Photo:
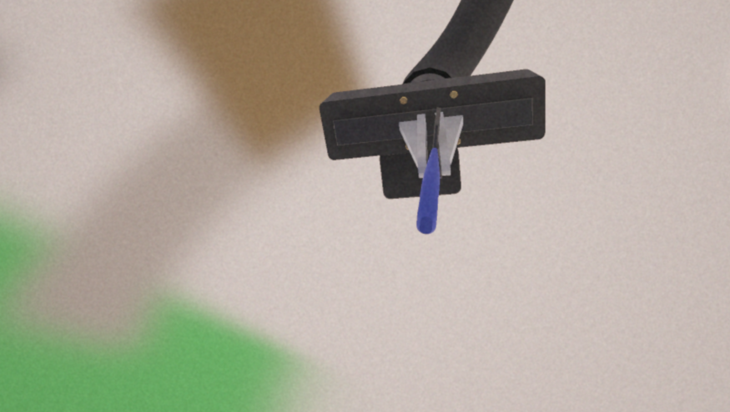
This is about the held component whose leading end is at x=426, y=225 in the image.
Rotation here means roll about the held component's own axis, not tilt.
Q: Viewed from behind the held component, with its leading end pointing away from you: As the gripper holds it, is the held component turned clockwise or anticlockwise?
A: anticlockwise

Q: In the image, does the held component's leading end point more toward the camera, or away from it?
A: toward

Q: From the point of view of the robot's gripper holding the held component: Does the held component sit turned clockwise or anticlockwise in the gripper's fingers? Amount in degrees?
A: anticlockwise, 9.7 degrees

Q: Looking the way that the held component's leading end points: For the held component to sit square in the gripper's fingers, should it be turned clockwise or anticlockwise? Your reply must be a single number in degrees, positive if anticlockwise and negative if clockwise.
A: -9.7
